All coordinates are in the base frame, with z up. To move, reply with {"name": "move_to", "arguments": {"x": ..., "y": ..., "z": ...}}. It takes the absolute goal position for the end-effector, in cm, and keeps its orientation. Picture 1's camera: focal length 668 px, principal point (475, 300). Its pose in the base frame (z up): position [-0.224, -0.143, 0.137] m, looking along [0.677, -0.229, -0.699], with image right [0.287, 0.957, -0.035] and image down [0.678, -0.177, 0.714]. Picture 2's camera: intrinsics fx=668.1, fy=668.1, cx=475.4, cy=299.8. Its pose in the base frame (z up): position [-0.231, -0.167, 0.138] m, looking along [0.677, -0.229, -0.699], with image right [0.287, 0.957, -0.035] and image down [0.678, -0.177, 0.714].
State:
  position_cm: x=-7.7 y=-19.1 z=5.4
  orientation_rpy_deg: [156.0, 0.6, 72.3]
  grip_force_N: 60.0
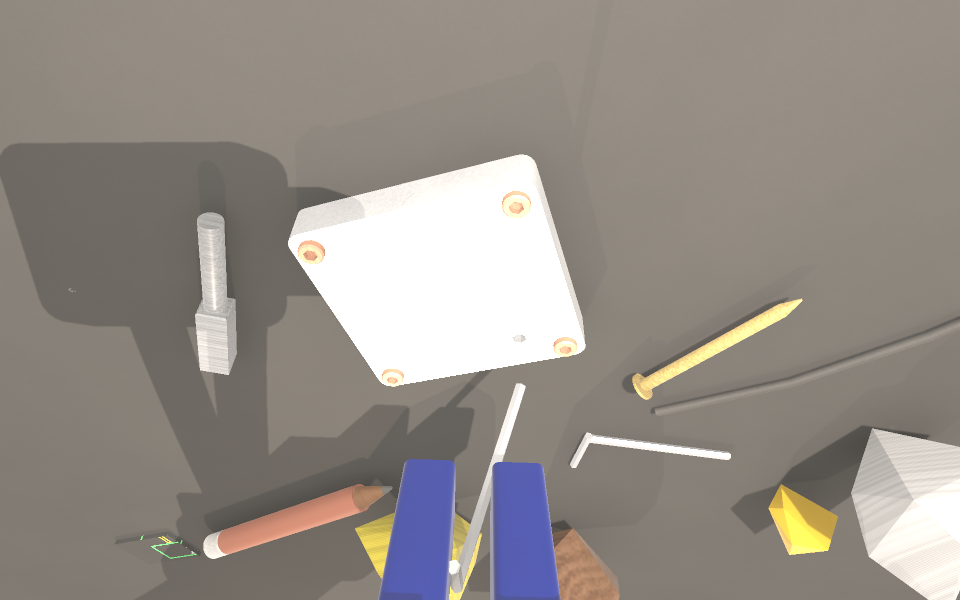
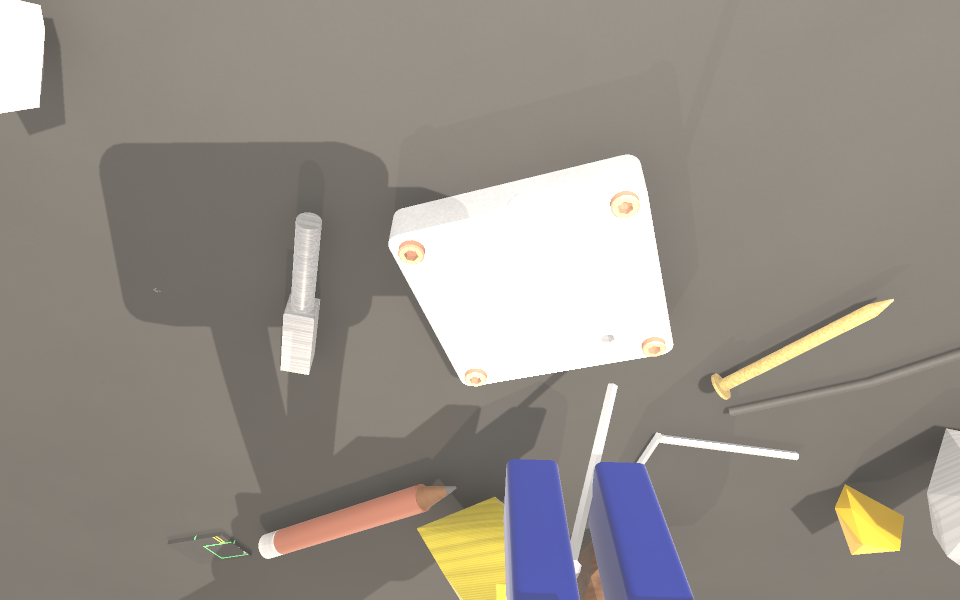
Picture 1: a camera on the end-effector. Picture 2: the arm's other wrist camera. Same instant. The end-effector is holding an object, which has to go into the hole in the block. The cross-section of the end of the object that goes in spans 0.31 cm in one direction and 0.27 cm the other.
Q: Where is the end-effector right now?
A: x=-7.7 y=-19.1 z=5.4
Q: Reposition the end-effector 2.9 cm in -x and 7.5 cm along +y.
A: {"name": "move_to", "arguments": {"x": -10.6, "y": -11.6, "z": 5.4}}
